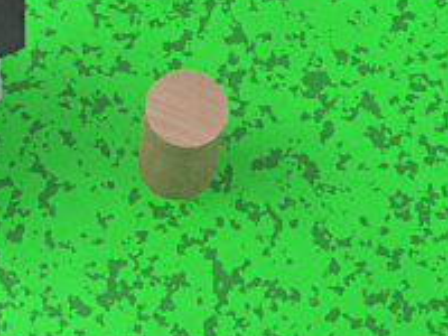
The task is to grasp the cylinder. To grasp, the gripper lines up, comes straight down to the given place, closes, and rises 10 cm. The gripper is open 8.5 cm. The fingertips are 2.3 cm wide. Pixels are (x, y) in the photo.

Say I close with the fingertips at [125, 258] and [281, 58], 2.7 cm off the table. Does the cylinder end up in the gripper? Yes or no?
Yes
